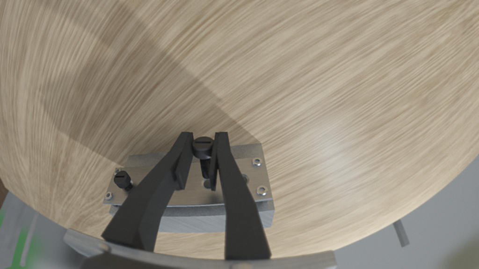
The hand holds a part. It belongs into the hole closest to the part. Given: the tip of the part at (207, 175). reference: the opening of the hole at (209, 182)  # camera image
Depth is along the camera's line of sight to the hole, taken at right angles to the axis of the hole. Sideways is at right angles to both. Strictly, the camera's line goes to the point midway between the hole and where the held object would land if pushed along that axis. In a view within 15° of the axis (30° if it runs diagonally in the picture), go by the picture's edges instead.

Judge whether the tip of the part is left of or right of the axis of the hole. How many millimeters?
right, 0.6 mm

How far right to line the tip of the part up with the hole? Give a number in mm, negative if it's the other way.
-0.6

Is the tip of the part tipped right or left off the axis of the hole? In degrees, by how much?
left, 7 degrees

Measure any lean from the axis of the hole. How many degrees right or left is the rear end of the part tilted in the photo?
7° right.

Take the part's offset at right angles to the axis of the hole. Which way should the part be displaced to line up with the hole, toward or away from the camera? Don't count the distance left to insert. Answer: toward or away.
away

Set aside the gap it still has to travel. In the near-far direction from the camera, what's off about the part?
It's too near the camera.
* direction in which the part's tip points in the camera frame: [0.00, 0.82, 0.57]
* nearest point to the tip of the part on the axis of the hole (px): (205, 171)
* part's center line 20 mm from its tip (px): (203, 147)
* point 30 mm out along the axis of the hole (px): (197, 149)
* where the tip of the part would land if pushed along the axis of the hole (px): (211, 186)
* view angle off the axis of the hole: 35 degrees
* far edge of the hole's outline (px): (207, 178)
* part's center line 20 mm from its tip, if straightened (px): (199, 151)
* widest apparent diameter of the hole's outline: 12 px
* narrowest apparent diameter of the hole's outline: 10 px
